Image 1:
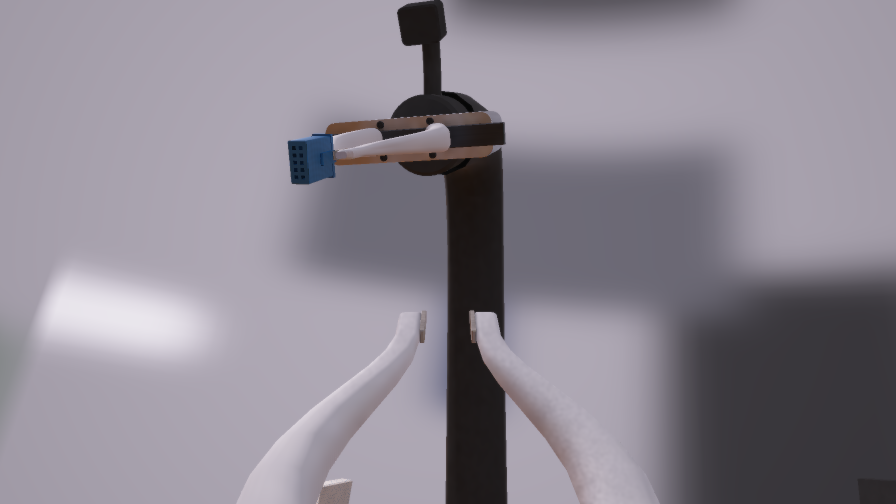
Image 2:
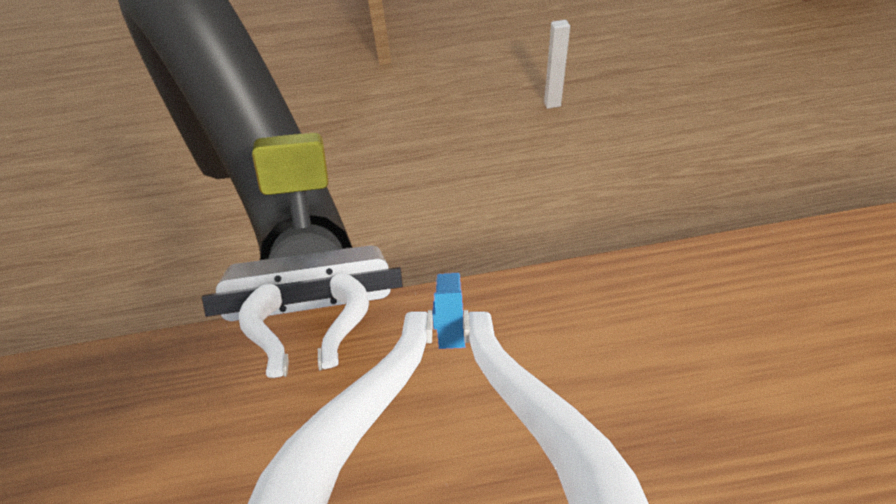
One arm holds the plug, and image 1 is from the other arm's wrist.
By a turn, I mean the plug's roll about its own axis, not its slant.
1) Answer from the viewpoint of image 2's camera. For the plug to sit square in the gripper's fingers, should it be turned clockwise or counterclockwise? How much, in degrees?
Clockwise, 4°

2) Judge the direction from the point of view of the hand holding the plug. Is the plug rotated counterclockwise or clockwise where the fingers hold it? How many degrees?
Counterclockwise, 4°
